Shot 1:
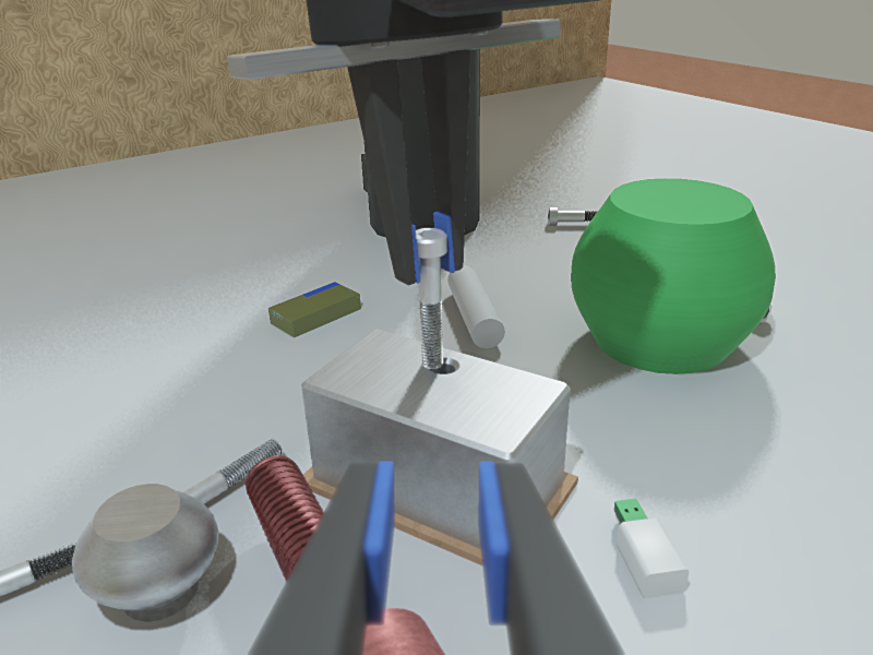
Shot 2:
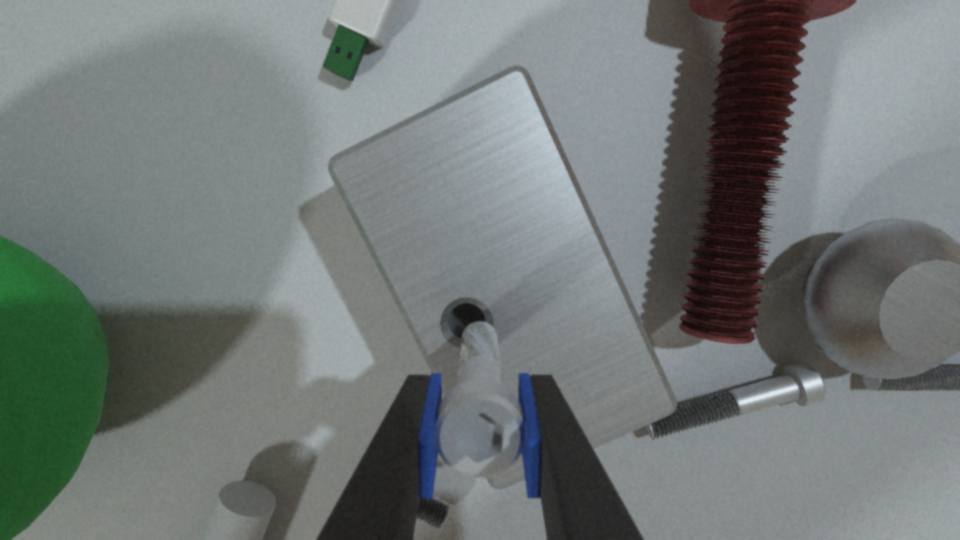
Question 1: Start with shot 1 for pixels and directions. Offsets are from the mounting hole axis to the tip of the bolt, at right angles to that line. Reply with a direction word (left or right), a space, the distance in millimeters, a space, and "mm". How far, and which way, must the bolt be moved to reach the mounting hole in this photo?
right 4.2 mm
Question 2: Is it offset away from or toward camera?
Away
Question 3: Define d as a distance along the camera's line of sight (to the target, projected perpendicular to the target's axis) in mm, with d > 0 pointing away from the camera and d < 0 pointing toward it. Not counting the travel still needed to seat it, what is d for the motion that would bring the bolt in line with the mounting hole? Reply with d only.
-1.3
